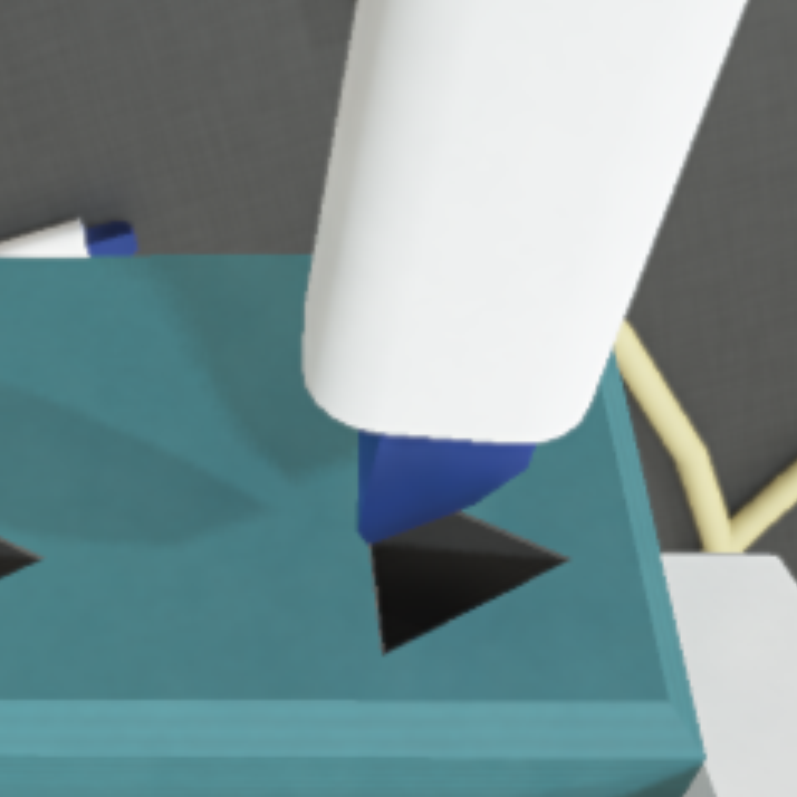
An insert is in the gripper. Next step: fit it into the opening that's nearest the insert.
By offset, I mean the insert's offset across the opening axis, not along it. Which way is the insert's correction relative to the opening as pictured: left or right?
Right
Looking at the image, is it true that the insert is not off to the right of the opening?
Yes
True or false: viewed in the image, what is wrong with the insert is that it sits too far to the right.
False
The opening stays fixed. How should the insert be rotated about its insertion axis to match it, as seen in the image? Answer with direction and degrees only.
counterclockwise 6 degrees
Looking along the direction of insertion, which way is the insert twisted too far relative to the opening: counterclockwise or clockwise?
clockwise
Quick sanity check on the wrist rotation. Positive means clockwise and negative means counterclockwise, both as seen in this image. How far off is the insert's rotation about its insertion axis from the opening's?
6°
